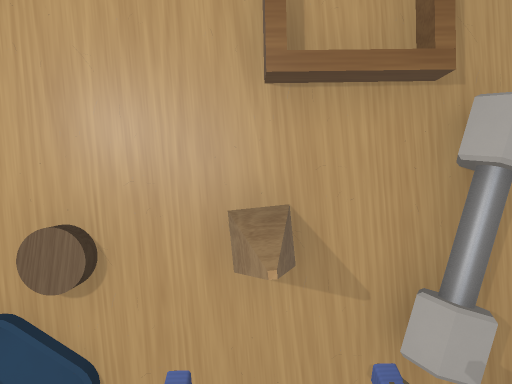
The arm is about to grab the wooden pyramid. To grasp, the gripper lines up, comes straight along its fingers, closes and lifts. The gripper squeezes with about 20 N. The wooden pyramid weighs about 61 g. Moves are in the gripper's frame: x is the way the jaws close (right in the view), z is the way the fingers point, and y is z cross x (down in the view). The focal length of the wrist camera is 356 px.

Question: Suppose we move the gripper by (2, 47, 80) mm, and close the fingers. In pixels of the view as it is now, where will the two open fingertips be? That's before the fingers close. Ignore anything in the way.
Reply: (221, 321) and (320, 318)

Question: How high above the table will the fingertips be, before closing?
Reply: 76 mm

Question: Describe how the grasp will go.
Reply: The fingers miss it, and close on air.
